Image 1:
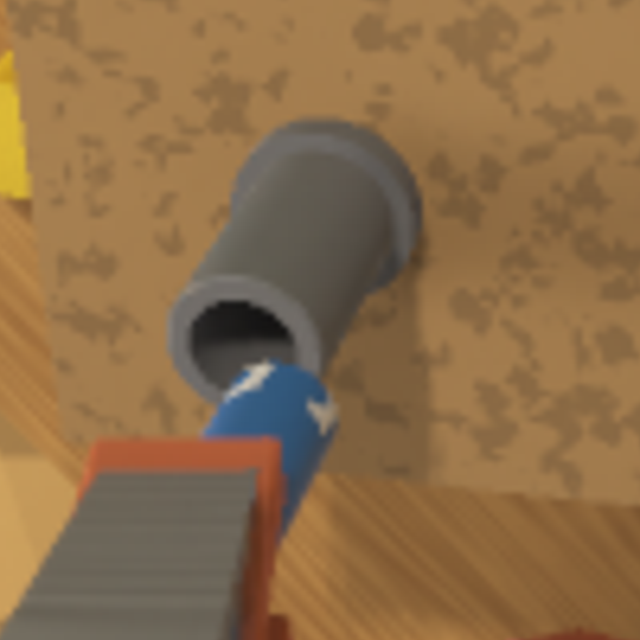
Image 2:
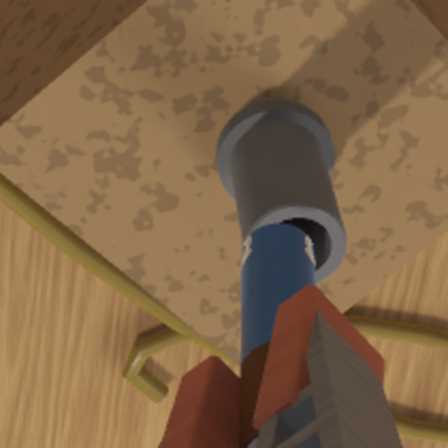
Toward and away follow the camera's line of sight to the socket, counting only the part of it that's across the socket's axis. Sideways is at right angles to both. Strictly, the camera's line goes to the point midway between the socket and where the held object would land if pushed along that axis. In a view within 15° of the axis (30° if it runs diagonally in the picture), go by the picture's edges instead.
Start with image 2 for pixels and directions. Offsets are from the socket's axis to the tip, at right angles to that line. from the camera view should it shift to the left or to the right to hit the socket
to the right

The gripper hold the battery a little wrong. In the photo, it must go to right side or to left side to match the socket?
Right side

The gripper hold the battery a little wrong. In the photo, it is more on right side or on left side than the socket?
Left side

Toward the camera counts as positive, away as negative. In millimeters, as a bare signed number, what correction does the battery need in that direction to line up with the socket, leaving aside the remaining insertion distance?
-6.0

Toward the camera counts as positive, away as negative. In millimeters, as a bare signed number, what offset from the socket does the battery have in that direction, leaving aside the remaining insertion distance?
6.0

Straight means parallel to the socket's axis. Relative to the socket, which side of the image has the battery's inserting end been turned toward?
Right

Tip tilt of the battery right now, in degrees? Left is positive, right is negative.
-6°

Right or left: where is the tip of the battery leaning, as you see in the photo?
right
